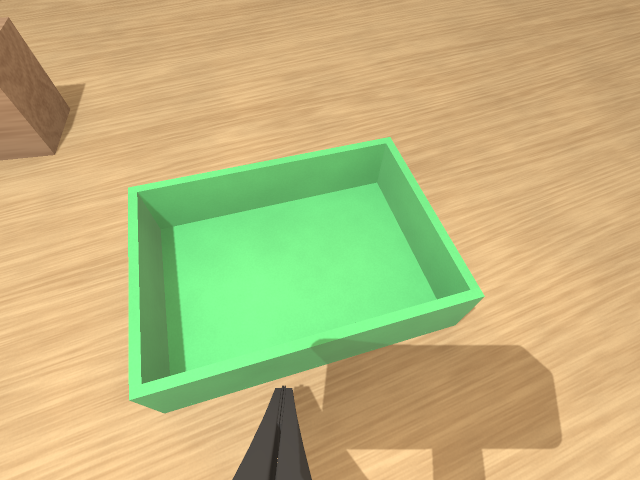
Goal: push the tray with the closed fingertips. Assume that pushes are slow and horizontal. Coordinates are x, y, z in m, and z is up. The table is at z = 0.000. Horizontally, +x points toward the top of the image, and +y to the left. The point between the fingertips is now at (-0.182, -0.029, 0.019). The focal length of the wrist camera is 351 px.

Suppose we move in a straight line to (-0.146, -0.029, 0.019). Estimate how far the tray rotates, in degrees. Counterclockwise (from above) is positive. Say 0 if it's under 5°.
0

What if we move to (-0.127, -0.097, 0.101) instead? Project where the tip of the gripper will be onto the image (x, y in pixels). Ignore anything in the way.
(541, 117)
